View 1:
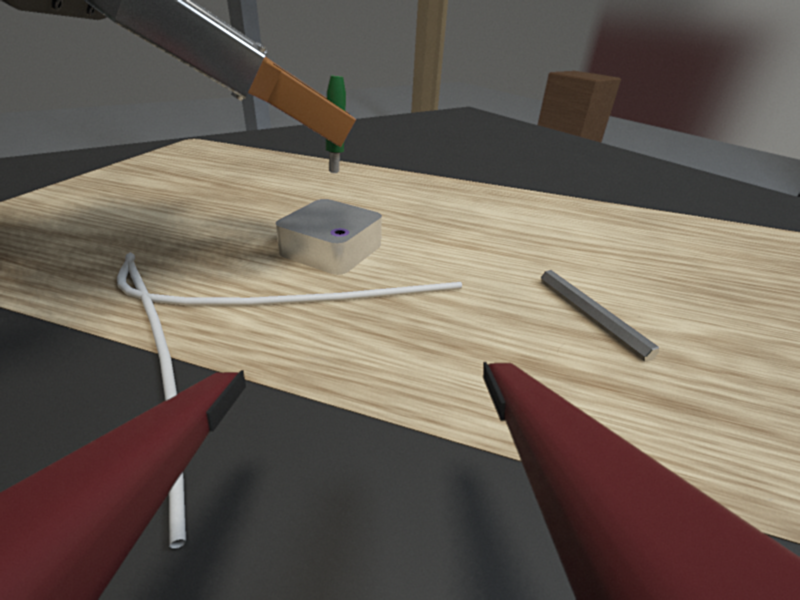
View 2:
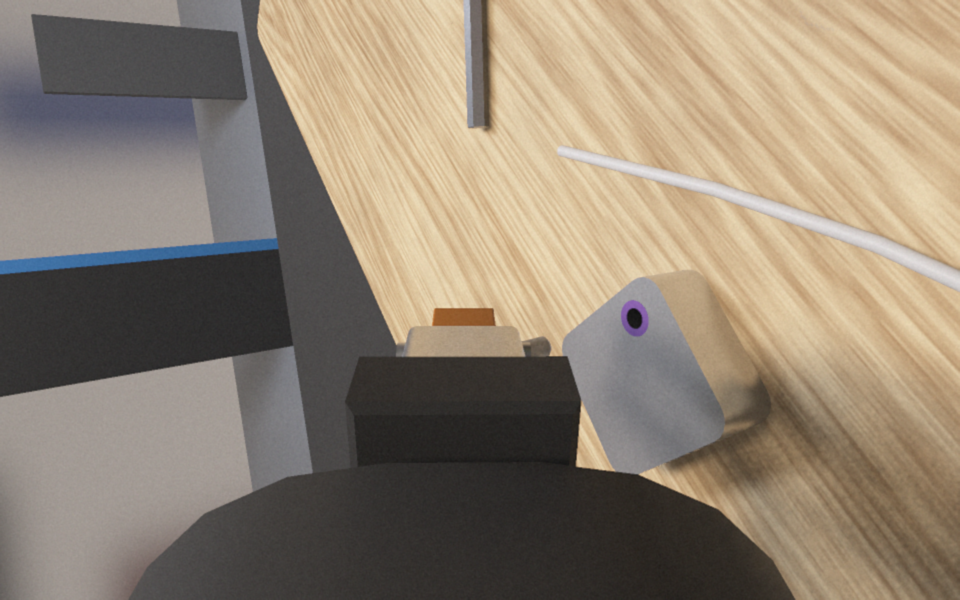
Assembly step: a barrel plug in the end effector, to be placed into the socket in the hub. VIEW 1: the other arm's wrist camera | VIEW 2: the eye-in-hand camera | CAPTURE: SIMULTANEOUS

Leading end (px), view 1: [333, 172]
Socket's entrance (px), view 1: [339, 232]
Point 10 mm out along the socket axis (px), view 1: [339, 215]
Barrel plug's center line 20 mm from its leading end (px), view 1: [335, 131]
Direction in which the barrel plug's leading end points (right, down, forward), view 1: [-0.11, 0.87, 0.49]
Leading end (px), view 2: [547, 346]
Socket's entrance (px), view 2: [634, 318]
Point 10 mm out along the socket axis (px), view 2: [608, 323]
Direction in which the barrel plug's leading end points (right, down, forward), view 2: [0.88, -0.18, 0.45]
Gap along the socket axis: 33.2 mm
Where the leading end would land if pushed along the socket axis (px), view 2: [638, 325]
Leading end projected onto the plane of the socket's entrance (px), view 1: [336, 231]
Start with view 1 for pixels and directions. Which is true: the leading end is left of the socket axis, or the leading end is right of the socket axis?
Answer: Left
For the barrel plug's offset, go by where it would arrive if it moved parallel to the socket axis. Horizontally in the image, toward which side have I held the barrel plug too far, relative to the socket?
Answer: The left.
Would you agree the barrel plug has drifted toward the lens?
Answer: No
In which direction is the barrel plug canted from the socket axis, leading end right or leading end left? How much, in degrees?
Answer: 4° left
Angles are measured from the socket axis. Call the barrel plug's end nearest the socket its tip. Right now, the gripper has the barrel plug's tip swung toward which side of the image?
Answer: Left
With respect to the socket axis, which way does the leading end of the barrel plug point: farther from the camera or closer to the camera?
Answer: Closer
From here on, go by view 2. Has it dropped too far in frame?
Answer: Yes
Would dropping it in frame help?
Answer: No
